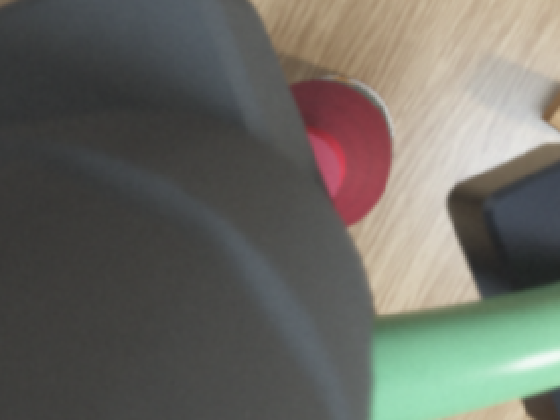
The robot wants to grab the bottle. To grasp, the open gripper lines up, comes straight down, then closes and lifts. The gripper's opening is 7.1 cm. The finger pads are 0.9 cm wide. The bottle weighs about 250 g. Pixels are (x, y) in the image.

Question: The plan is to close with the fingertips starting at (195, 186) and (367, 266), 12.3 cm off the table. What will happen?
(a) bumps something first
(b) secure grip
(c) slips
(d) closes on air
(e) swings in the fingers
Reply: d
